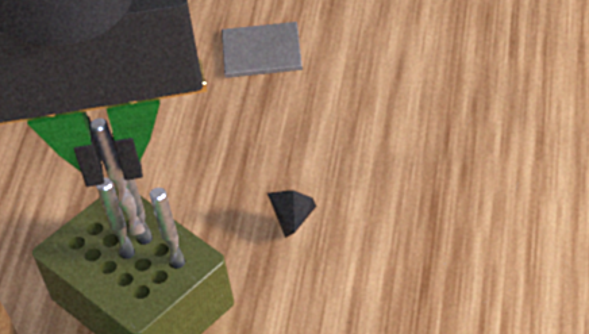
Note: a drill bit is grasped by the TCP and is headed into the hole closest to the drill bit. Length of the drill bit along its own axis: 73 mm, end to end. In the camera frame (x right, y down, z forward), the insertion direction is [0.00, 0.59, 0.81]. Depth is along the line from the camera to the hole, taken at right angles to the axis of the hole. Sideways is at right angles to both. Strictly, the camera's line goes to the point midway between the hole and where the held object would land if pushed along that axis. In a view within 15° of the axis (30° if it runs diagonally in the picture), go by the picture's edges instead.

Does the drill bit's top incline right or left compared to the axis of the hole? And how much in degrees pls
left, 1.7°

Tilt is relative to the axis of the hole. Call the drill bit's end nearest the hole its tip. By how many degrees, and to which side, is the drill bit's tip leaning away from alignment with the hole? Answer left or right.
1.7 degrees, right

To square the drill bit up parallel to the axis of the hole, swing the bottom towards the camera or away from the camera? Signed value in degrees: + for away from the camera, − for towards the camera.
3.2
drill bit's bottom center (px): (137, 231)
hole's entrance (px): (159, 277)
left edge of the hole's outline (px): (150, 279)
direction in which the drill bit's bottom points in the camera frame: [0.05, 0.62, 0.78]
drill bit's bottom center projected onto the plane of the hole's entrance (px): (151, 278)
